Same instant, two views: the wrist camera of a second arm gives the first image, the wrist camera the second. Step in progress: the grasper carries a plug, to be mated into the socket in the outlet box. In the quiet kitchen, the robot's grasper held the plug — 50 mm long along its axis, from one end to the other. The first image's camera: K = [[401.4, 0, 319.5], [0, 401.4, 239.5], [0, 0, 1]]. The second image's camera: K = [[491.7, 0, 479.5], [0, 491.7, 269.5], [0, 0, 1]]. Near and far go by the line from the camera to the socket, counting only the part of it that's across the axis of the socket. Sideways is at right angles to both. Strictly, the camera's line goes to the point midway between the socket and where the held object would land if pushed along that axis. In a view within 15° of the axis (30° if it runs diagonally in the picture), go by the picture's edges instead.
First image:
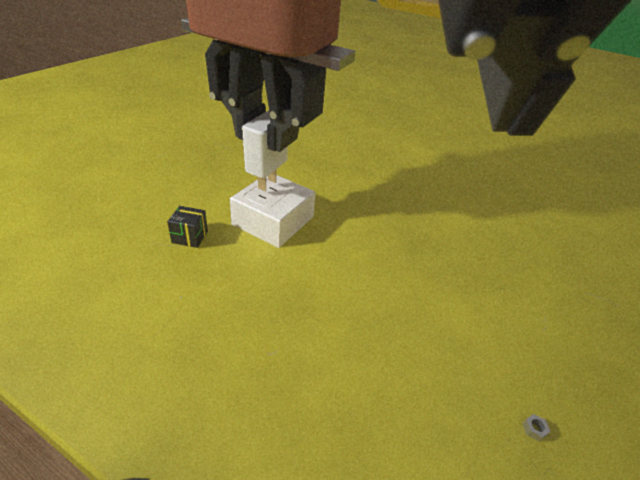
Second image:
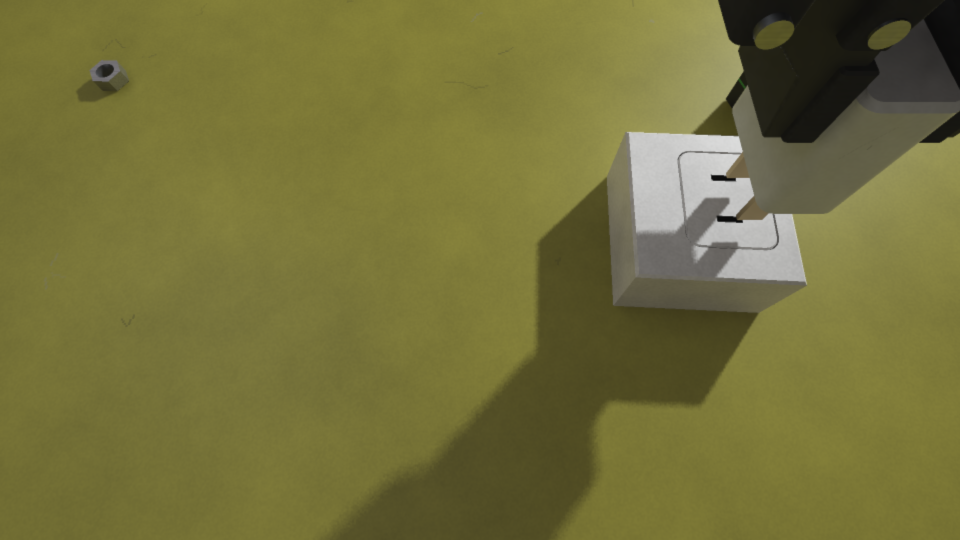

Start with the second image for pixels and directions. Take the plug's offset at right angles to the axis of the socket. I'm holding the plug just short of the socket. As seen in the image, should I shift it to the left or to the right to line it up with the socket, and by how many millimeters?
To the left, 2.8 mm
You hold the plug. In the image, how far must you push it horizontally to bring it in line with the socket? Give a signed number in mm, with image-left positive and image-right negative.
+2.8 mm
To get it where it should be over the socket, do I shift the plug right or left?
left
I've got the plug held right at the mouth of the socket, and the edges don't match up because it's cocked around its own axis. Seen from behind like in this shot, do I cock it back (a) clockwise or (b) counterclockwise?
a
